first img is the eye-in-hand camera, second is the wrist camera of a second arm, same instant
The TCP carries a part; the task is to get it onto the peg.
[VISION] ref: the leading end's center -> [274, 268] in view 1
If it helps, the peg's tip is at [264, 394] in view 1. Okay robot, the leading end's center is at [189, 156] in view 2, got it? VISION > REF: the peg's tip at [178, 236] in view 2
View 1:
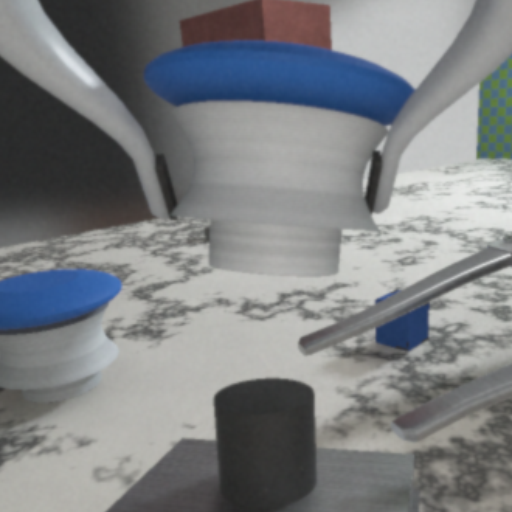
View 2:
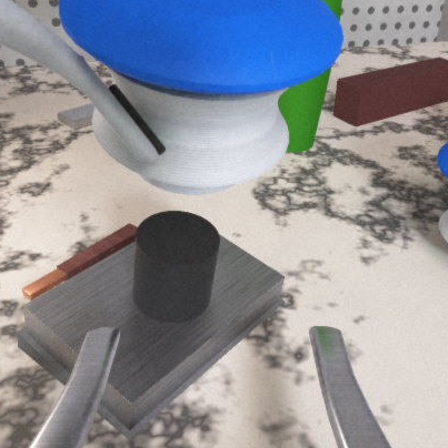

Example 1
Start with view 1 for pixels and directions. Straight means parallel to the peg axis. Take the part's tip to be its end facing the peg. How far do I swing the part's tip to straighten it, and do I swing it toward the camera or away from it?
2°, away from the camera
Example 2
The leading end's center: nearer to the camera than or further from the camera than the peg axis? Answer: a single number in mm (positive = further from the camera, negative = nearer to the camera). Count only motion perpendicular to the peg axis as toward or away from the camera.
1.7
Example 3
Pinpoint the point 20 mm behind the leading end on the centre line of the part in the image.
[279, 178]
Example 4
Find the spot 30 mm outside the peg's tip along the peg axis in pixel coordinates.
[258, 267]
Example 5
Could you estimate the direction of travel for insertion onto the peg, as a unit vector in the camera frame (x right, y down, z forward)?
[0.02, 0.98, 0.21]
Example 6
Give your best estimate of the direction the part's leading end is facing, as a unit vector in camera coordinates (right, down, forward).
[-0.07, 0.98, 0.17]
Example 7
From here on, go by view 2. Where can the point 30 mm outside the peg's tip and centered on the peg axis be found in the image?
[189, 145]
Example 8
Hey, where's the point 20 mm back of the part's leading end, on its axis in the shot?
[196, 86]
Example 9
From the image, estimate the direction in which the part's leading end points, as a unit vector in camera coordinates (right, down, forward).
[-0.14, 0.76, 0.64]
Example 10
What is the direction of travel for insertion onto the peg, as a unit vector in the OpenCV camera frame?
[-0.14, 0.82, 0.55]
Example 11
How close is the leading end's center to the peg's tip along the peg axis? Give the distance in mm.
29.3 mm
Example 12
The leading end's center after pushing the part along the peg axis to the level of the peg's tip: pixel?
[178, 245]
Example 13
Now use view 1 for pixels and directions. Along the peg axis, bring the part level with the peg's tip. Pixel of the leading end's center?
[279, 390]
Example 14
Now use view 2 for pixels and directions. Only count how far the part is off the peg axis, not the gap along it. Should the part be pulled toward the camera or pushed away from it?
pushed
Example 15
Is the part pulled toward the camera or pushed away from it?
pulled
